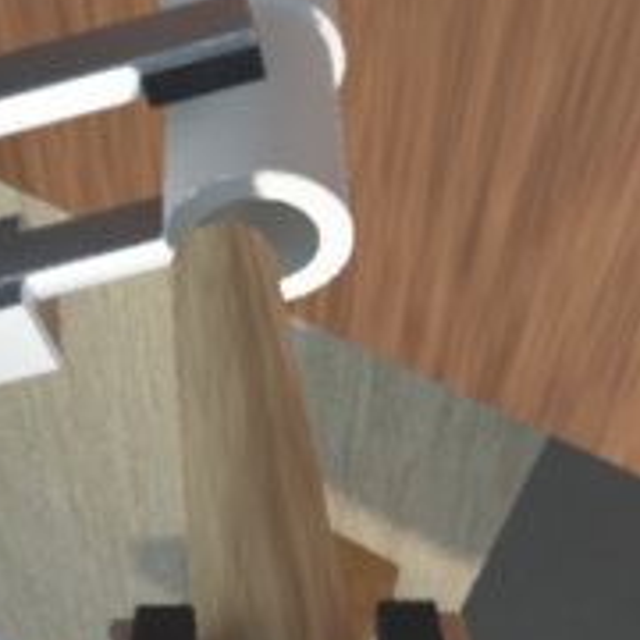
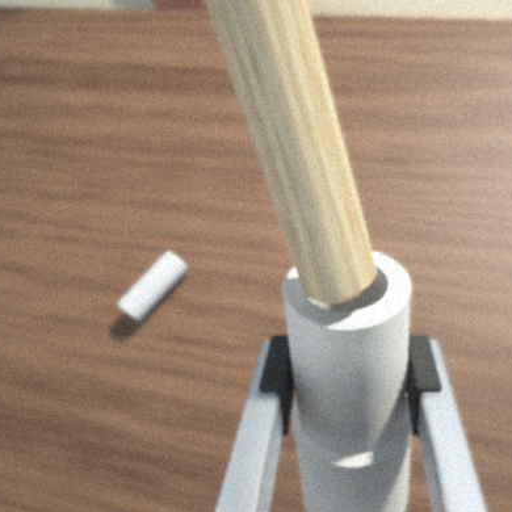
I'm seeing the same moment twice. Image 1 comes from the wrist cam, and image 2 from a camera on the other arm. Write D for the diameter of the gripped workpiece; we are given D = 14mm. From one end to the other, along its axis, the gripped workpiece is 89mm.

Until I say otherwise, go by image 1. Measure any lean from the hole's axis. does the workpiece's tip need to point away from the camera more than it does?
no

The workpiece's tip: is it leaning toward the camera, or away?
away

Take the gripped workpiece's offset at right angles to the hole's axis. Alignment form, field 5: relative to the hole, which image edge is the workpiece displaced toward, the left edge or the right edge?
Left edge

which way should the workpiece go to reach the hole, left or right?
right

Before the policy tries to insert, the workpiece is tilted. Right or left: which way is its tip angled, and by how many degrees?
Left, 4 degrees

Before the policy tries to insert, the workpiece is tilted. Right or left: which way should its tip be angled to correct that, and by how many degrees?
Right, 4 degrees

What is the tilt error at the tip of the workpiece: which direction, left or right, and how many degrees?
Left, 4°
